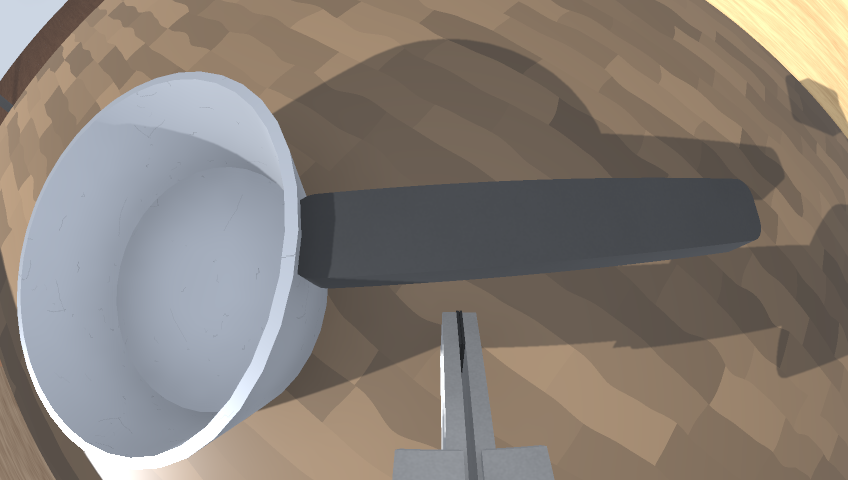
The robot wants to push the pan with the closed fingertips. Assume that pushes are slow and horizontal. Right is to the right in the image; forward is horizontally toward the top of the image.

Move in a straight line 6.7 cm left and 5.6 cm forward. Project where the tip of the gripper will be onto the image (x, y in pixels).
(285, 186)

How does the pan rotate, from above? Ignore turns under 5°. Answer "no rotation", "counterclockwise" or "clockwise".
counterclockwise
